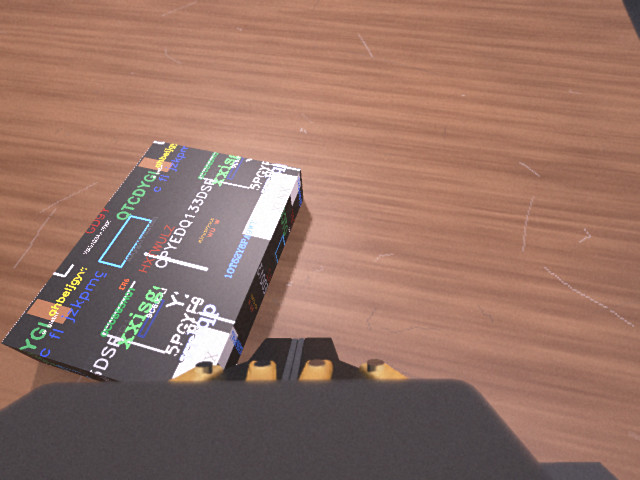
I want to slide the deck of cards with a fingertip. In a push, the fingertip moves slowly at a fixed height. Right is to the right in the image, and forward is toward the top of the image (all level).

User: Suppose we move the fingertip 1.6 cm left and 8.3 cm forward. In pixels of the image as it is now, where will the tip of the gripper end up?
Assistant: [269, 174]

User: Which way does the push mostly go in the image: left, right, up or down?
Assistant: up

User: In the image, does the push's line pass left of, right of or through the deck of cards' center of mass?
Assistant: Right of it

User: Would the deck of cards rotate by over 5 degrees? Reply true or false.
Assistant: true
